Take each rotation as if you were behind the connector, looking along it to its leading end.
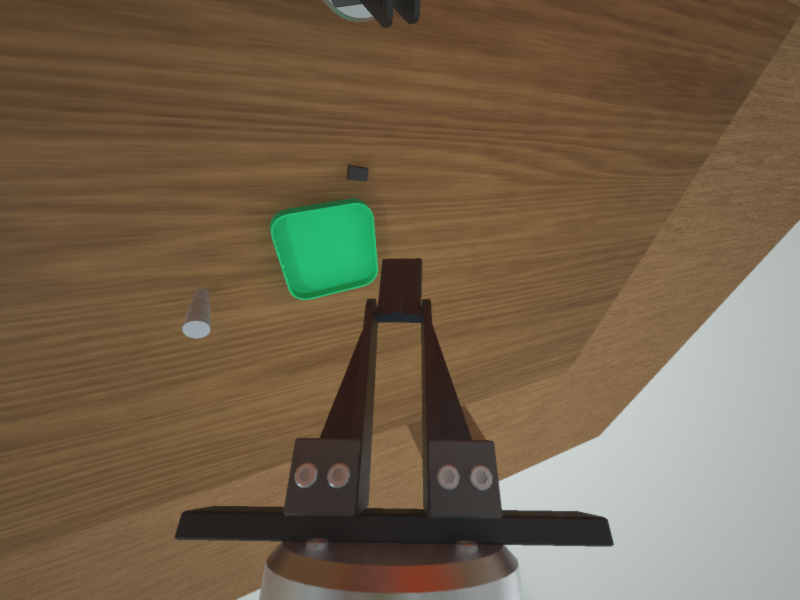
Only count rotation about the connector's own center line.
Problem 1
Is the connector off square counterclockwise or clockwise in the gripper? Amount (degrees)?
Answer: 6 deg counterclockwise

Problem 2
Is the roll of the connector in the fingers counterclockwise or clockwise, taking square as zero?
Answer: counterclockwise
